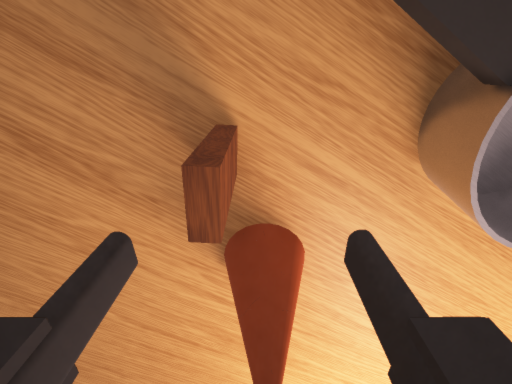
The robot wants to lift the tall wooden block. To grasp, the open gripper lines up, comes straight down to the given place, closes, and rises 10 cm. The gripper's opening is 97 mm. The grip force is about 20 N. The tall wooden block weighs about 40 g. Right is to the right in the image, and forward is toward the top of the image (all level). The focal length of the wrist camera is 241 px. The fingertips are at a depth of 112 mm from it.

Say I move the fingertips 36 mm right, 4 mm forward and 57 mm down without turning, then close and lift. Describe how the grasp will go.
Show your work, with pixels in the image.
Open fingertips: [227, 188] and [373, 187]
Their height above the table: 49 mm
Way in: a finger hits the tall wooden block at [206, 212].
Answer: A finger hits the tall wooden block on the way in.
